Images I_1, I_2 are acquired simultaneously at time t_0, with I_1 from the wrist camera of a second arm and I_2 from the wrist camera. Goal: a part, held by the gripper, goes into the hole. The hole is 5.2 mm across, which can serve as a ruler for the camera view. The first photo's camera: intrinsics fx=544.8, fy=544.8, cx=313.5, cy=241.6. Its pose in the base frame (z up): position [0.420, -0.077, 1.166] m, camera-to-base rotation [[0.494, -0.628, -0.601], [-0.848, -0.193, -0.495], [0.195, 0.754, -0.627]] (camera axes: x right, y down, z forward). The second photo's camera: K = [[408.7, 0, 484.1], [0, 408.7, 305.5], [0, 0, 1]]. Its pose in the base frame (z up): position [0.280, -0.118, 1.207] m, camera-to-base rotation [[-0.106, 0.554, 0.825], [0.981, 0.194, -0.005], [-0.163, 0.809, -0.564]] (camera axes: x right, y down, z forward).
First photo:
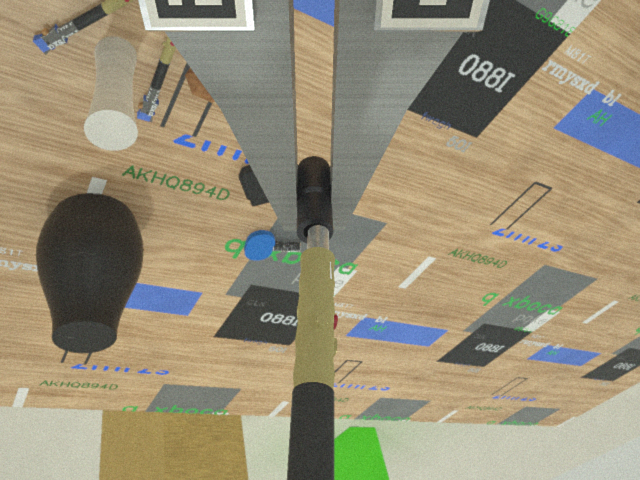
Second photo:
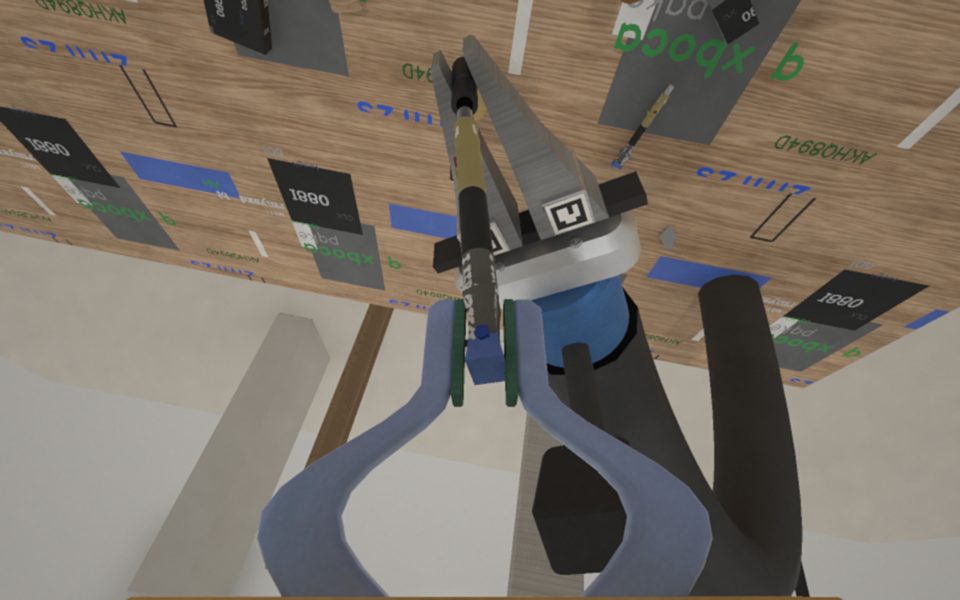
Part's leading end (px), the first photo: [318, 232]
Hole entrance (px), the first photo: [315, 232]
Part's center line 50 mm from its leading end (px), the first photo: [311, 461]
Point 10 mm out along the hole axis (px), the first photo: [315, 266]
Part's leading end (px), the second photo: [464, 113]
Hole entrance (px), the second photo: [464, 105]
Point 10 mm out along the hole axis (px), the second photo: [464, 123]
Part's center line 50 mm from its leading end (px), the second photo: [475, 230]
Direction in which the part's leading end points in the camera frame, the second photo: [-0.08, -0.81, 0.58]
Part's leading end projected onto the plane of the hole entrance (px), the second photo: [464, 110]
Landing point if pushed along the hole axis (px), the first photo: [318, 227]
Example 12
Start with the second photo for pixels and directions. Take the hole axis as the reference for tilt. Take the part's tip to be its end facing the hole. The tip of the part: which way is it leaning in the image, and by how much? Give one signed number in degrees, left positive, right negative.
3°
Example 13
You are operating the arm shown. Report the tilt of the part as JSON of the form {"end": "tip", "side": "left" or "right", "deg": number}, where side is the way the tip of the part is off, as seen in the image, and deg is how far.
{"end": "tip", "side": "left", "deg": 3}
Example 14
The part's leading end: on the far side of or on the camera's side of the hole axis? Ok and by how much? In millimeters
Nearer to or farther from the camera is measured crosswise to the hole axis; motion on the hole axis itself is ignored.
Far side, 1.7 mm
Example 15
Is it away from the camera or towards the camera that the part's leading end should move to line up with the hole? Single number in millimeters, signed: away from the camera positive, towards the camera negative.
-1.7
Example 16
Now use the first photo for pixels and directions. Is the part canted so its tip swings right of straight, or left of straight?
Right
